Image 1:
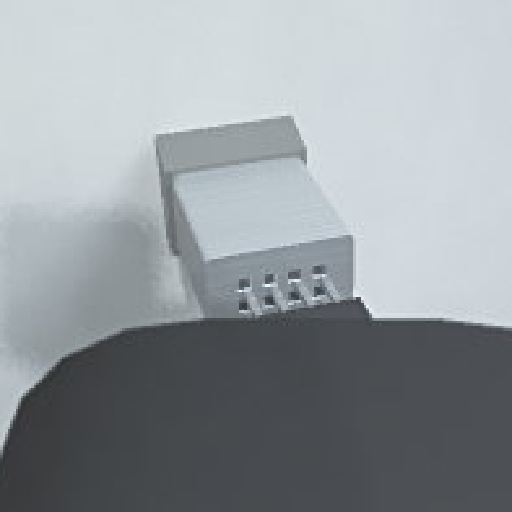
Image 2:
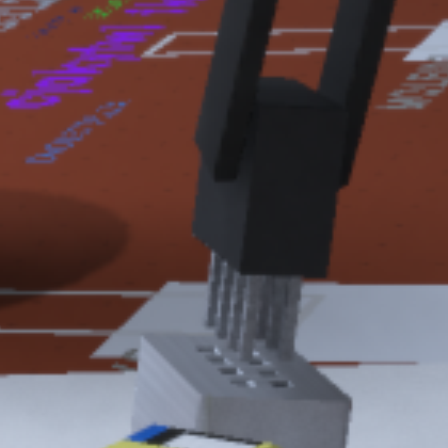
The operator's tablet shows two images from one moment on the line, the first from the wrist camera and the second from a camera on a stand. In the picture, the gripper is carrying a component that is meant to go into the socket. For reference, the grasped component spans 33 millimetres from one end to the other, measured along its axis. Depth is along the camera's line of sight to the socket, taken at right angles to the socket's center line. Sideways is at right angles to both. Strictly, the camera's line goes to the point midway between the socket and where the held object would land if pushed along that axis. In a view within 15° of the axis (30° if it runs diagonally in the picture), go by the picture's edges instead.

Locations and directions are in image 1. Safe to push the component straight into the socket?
Yes. It's lined up and straight, so slide it straight in.
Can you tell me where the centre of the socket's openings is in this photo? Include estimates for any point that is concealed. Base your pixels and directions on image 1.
[282, 288]
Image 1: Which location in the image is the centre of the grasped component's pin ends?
[286, 297]
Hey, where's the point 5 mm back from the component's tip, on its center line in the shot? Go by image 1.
[294, 311]
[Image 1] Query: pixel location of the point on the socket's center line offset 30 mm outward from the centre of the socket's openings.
[330, 383]
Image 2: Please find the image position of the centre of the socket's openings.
[243, 366]
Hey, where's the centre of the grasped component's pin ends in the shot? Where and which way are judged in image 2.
[246, 343]
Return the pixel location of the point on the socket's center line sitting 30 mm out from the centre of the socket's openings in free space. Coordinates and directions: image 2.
[272, 134]
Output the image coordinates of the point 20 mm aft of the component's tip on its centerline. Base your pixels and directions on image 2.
[265, 188]
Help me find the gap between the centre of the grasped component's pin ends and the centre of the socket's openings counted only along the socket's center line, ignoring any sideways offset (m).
0.003 m
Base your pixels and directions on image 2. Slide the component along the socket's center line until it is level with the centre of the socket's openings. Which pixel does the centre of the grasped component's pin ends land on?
[243, 366]
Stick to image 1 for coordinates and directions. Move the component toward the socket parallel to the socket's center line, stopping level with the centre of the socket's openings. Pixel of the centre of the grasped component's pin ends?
[282, 288]
